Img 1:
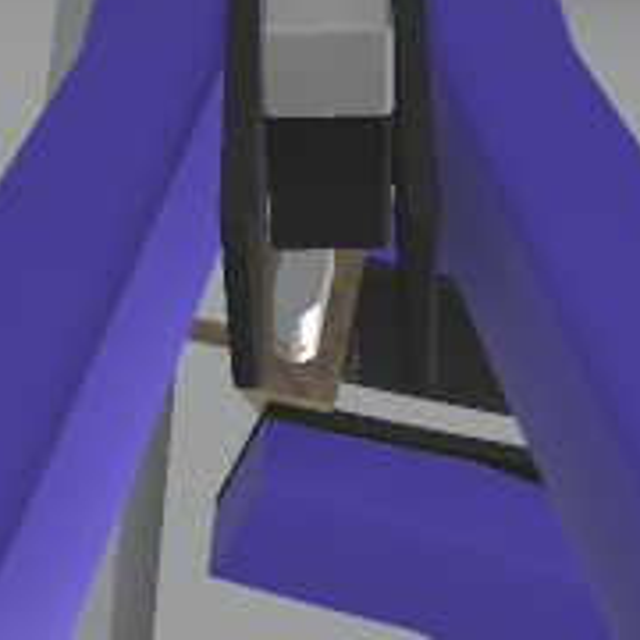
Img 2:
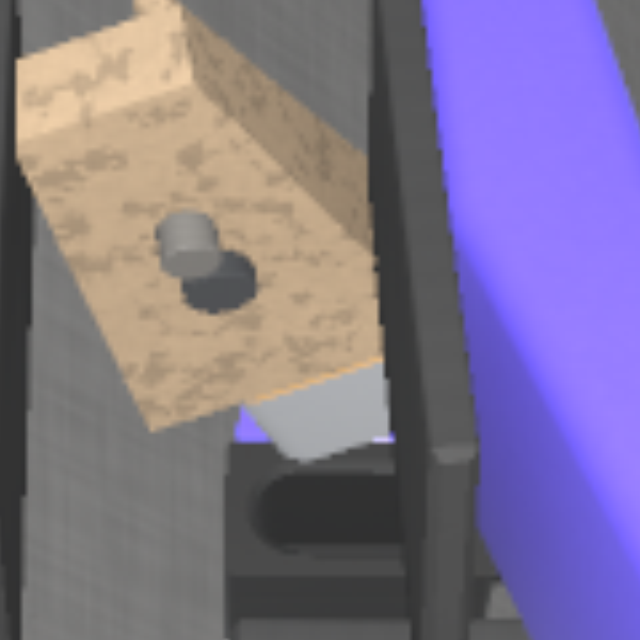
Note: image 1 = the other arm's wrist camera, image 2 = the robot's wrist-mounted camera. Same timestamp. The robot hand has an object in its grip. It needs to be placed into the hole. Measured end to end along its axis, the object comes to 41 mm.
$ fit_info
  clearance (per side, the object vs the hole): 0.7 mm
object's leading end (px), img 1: (305, 254)
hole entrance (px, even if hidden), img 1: (329, 173)
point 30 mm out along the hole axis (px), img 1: (333, 391)
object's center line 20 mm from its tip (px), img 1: (302, 325)
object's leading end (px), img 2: (366, 414)
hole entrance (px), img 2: (359, 508)
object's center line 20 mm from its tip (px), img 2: (245, 265)
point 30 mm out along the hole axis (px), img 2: (376, 301)
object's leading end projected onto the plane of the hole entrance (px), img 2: (361, 478)
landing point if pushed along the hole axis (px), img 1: (303, 174)
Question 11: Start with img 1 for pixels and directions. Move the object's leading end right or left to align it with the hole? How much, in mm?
2.1 mm right
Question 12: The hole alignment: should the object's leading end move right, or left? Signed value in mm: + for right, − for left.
2.1
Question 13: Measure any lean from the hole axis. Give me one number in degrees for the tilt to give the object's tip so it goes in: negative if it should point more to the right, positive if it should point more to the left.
+2°
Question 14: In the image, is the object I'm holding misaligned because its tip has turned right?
Yes
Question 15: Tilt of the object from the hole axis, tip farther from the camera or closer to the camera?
closer
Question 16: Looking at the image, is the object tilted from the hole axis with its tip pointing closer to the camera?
yes
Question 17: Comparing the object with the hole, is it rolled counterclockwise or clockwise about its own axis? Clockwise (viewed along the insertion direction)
counterclockwise
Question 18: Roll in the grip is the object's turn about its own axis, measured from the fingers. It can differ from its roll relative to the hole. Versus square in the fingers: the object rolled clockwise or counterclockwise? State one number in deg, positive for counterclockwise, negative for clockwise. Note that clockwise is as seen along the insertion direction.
7
